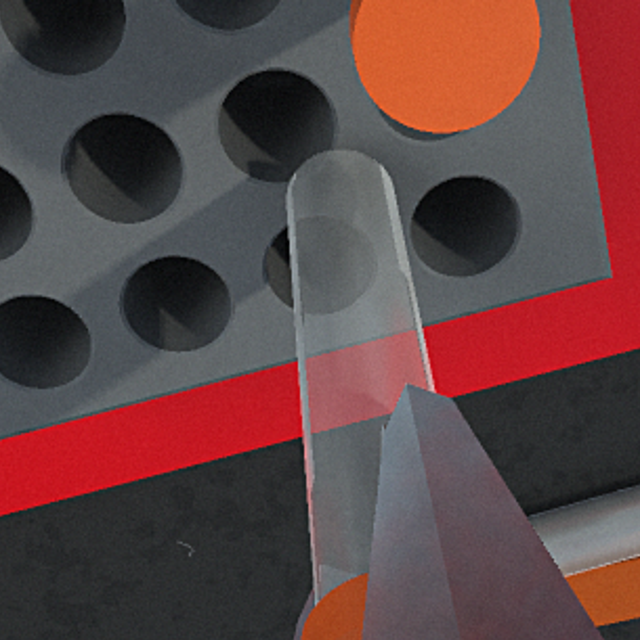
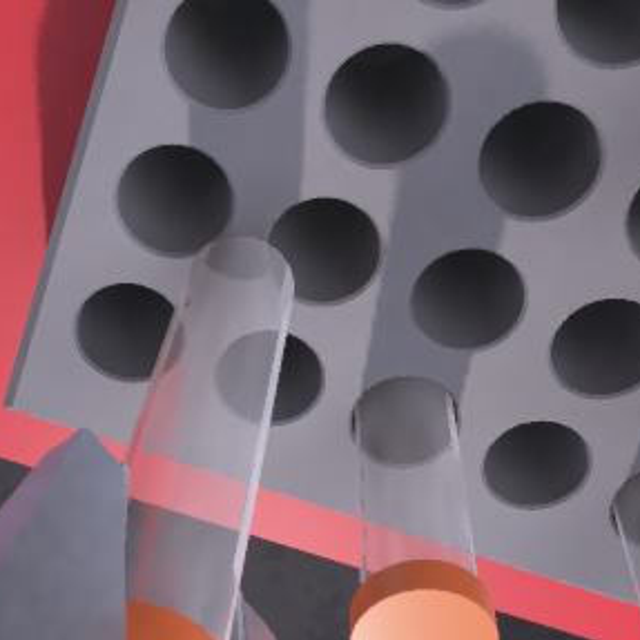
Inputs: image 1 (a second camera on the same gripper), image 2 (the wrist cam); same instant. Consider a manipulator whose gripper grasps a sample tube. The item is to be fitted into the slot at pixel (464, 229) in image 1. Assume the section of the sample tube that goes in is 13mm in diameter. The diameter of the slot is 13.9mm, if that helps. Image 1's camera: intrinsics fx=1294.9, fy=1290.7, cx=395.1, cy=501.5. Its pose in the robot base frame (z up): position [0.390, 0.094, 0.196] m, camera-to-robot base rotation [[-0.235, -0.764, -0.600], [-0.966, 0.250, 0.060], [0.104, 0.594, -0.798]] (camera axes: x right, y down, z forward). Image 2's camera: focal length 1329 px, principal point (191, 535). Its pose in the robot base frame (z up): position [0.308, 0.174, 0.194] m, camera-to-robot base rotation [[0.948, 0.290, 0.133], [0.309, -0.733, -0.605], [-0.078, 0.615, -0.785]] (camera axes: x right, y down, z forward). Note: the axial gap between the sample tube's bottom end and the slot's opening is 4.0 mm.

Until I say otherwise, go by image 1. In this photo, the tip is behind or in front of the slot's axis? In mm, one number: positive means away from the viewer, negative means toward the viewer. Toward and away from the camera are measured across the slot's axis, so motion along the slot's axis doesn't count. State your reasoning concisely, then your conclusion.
Image 1: tip at (340, 195), slot at (464, 229)
Image 2: tip at (241, 282), slot at (129, 333)
Let g be the gap along the axis, d the offset away from image 1's camera, and s the offset to the right in image 1
s ≈ -13.8 mm
In image 1 it looks -8.8 mm out along the axis: 0.44 g + 0.89 d + 0.08 s = -8.8
In image 2 it looks -9.1 mm out along the axis: 0.5 g - 0.07 d + 0.86 s = -9.1
Solving: g = 4.0 mm, d = -10.6 mm
So: -10.6
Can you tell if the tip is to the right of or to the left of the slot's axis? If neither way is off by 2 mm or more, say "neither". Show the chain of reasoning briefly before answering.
Tip at (340, 195), slot at (464, 229)
Gap along the axis ≈ 4.0 mm
Pushed straight in, it lands at (337, 182)
Its miss has a component of 110.5 px to the left
Scale that way ≈ 8.01 px/mm
Offset = 110.5 / 8.01 = 13.8 mm
So: left
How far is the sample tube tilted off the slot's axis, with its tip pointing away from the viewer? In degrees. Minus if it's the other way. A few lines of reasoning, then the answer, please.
Tip at (340, 195)
50 mm back along its center line: (375, 456)
If it were straight, that would be at (379, 421)
The difference has a component of 34.3 px away from the viewer
At about 9.14 px/mm, that's 34.3 / 9.14 = 3.8 mm
Its back end leans asin(3.8 / 50) = 4° that way, so its tip points toward the viewer
So: -4
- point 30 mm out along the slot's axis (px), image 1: (504, 346)
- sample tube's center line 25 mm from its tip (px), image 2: (214, 381)
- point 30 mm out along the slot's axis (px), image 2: (98, 467)
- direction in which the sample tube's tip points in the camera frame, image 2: [0.14, -0.57, 0.81]
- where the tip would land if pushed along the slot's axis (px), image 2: (242, 267)
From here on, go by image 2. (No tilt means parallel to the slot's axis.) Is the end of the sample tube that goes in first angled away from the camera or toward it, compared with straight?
away
